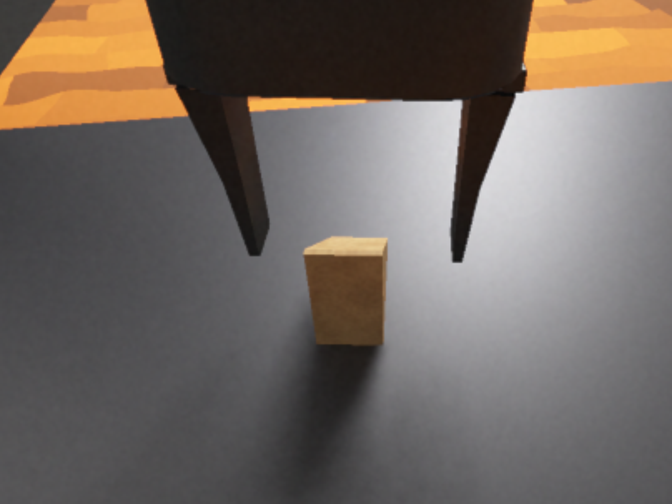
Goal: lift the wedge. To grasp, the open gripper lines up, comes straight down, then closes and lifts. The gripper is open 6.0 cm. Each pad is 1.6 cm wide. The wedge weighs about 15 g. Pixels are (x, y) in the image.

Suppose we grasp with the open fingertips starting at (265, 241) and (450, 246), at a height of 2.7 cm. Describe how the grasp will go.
It's held firmly, and lifts cleanly.
